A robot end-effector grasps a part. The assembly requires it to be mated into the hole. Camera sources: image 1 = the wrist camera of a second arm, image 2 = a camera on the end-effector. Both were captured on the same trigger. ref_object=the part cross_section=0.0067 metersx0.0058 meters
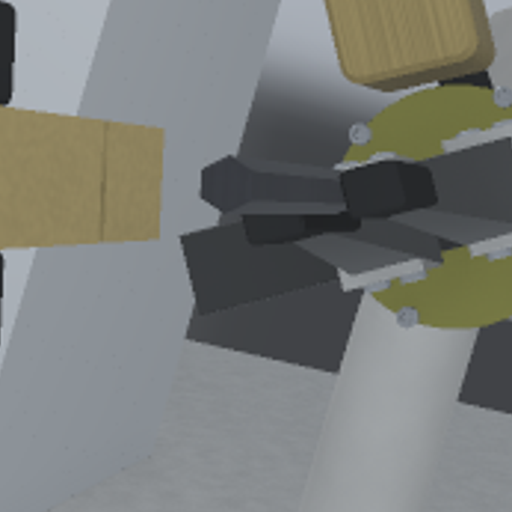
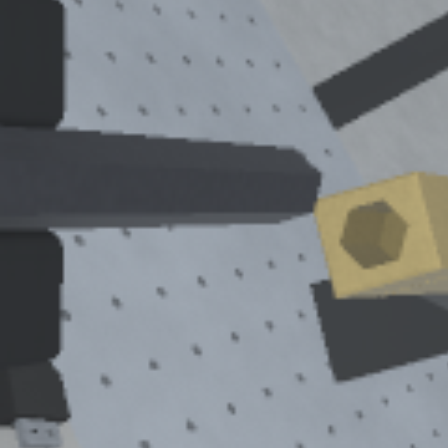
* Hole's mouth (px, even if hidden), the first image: [114, 182]
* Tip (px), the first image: [225, 184]
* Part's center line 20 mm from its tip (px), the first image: [294, 188]
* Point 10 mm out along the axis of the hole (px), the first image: [171, 184]
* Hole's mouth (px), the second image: [373, 234]
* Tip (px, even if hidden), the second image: [288, 185]
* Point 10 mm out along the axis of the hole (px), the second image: [320, 231]
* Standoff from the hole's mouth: 13.8 mm
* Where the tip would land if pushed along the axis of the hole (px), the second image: [365, 195]
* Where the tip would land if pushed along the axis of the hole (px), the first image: [153, 181]

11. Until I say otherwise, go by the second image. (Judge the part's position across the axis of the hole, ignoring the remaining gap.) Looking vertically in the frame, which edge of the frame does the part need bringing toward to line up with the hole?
The bottom edge

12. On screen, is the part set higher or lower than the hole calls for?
higher

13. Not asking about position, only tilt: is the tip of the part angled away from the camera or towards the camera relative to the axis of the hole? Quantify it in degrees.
0°

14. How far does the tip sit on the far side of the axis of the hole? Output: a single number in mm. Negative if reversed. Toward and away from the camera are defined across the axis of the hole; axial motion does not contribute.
1.2

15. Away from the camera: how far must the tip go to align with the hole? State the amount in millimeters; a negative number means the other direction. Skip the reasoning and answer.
-1.2

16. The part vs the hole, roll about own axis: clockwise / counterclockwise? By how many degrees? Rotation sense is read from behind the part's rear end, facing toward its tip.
1° counterclockwise

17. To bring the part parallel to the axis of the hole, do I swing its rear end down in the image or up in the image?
Up
